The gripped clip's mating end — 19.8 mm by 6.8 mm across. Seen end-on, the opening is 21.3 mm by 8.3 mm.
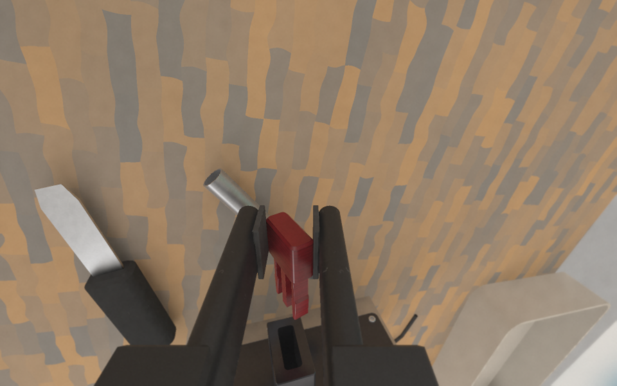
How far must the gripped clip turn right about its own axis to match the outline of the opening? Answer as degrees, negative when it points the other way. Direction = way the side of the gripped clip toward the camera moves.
-17

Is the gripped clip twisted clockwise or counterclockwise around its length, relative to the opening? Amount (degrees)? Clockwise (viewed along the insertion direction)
Counterclockwise, 17°

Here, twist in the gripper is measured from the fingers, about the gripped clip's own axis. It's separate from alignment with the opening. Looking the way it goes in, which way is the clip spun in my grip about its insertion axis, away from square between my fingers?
Counterclockwise

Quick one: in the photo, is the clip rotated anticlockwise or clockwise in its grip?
It's rotated anticlockwise in its grip.

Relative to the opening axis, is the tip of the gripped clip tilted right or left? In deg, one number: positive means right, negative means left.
0

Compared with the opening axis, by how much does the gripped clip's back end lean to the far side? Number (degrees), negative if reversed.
0

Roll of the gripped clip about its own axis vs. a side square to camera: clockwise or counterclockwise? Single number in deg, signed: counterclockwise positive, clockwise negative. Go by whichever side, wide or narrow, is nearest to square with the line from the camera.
+27

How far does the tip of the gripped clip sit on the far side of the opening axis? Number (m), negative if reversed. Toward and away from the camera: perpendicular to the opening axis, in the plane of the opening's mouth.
+0.0061

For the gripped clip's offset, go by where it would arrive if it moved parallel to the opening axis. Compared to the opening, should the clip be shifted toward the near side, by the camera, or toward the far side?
Toward the near side, 6.1 mm.

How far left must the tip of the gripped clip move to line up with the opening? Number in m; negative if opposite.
+0.0022

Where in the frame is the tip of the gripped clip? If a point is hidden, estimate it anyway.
[291, 301]

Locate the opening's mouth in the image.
[289, 345]

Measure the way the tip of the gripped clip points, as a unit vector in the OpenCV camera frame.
[0.00, 0.87, 0.50]

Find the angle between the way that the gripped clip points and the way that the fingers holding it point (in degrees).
90°

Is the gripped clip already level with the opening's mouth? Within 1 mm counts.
No

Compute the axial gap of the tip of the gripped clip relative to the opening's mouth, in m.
0.0235 m

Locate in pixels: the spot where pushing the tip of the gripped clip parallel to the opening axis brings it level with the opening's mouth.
[293, 333]
